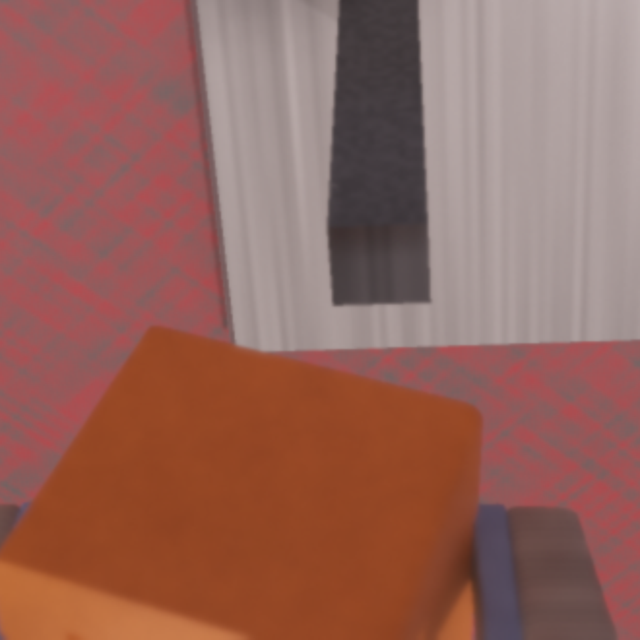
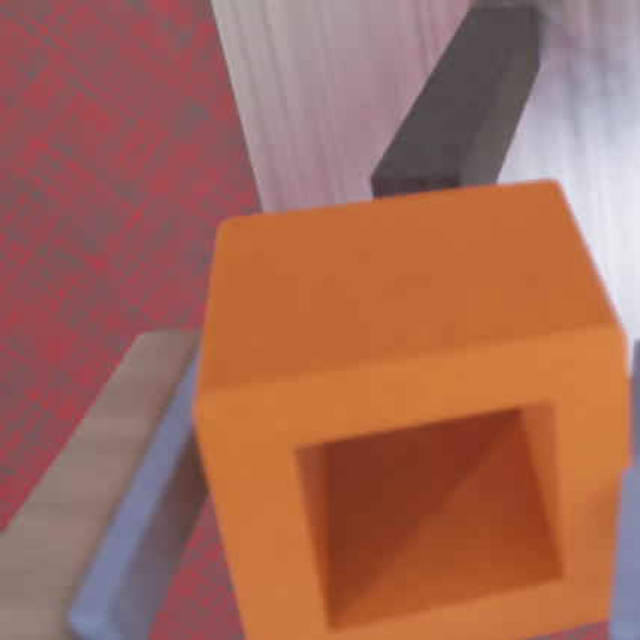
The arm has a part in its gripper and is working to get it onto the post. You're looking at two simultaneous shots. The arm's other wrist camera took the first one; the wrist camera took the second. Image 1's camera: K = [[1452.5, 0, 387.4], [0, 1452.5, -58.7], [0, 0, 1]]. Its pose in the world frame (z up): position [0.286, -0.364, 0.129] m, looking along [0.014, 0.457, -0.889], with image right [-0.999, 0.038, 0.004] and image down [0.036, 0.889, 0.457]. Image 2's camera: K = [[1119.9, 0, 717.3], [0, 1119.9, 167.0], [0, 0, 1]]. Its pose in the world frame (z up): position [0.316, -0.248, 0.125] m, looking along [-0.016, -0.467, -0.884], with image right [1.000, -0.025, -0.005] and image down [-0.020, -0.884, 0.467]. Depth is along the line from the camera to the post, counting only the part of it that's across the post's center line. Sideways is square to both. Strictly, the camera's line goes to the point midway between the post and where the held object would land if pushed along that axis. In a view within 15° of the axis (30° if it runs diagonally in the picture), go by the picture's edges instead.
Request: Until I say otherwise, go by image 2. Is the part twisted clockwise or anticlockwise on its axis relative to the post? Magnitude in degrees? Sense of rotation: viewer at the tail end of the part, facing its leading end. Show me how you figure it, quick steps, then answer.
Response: Across its leading end, its midline runs from [244, 360] to [568, 308]
Matched to the post, that would run from [245, 367] to [567, 302]
So it's rolled about 3° clockwise
So: Clockwise, 3°
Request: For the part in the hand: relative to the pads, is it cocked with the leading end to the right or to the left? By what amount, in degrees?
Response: Left, 18°
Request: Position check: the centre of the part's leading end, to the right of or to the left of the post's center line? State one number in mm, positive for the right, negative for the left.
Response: 2.9
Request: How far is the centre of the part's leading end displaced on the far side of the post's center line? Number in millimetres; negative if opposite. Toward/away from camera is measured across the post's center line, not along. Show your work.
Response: Image 2: leading end at [412, 333], post at [420, 216]
Image 1: leading end at [313, 485], post at [379, 265]
Let g be the gap along the axis, d the offset away from image 2's camera, and s the offset to the right in image 2
s ≈ 2.9 mm
In image 2 it looks 7.4 mm out along the axis: 0.55 g + 0.83 d - 0.02 s = 7.4
In image 1 it looks 13.4 mm out along the axis: 0.64 g - 0.69 d - 0.33 s = 13.4
Solving: g = 18.7 mm, d = -3.4 mm
So: -3.4
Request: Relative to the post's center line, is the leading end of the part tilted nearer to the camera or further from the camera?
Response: Further
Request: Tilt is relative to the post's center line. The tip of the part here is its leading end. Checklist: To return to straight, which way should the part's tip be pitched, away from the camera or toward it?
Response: The tip should be pitched 9° toward the camera.
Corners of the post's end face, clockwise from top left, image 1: [326, 227], [428, 223], [431, 303], [332, 306]
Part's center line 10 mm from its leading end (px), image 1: [250, 621]
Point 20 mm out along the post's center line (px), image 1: [379, 481]
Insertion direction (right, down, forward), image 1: [0.00, -0.46, 0.89]
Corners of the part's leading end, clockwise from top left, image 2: [214, 217], [561, 173], [573, 428], [270, 486]
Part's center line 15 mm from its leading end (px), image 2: [434, 482]
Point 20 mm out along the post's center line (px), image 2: [349, 367]
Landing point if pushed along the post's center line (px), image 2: [468, 197]
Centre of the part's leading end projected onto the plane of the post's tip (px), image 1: [323, 285]
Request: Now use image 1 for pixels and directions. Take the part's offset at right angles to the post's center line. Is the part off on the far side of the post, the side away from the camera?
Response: Yes
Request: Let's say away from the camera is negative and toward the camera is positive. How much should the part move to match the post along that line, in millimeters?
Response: +2.0 mm
